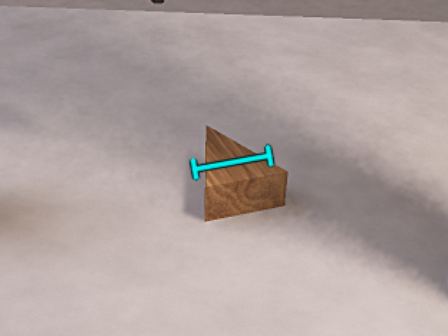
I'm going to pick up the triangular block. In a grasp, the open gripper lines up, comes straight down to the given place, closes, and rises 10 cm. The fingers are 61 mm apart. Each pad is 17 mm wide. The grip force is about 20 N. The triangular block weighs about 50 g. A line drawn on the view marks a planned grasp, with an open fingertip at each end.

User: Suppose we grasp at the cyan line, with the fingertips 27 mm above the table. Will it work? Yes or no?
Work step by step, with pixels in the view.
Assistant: Open fingertips: [194, 169] and [269, 155]
Way in: clear.
The fingers overlap it by 4 mm from their tips.
Width at the pads: 47 mm
Once gripped, the pads press on it about 20° from head-on.
Weight: about 50 g
Center of mass: [231, 177], 2 mm horizontally from the middle of where it's gripped
The pads can hold that.
Answer: Yes
